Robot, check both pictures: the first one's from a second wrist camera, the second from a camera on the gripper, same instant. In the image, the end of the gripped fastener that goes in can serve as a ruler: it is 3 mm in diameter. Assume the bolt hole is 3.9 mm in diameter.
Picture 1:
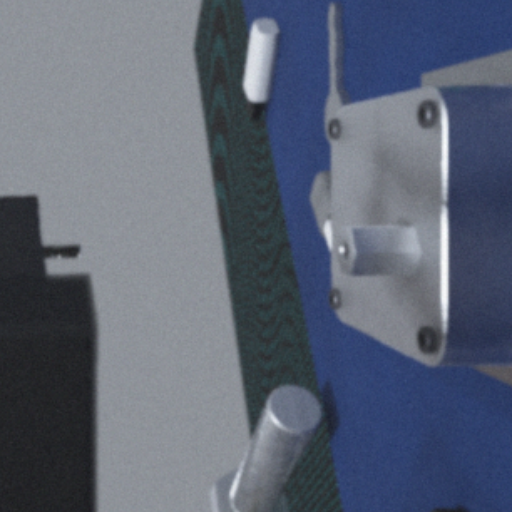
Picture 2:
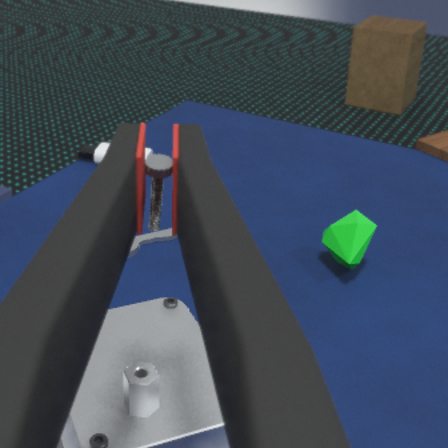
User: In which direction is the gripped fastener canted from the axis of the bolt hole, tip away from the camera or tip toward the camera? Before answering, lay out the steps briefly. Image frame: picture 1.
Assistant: If it were straight, the gripped fastener would be seen about 88° from end-on
It's seen about 79° from end-on
Its back end leans 88 - 79 = 9° toward the camera, so its tip points away from the camera
Final answer: away

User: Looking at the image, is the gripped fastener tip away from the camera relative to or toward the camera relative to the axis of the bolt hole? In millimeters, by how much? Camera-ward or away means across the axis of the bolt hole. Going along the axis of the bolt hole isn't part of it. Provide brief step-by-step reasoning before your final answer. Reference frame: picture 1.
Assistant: Picture 1: tip at [80, 251], bolt hole at [344, 250]
Picture 2: tip at [154, 228], bolt hole at [141, 372]
Let g be the gap along the axis, d the offset away from picture 1's camera, and s the offset downward in picture 1
s ≈ -0.7 mm
In picture 1 it looks 48.8 mm out along the axis: 0.95 g + 0.31 d = 48.8
In picture 2 it looks 3.8 mm across the axis (right is positive): -0.4 d - 0.91 s = 3.8
Solving: g = 53.9 mm, d = -7.9 mm
Final answer: toward, 7.9 mm
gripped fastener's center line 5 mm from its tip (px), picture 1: [55, 251]
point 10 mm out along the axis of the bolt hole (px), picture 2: [140, 345]
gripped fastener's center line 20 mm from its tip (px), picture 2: [159, 164]
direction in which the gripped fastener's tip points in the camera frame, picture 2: [-0.06, 0.85, 0.52]
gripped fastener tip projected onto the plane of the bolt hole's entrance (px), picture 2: [154, 388]
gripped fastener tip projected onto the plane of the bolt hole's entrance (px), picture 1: [357, 247]
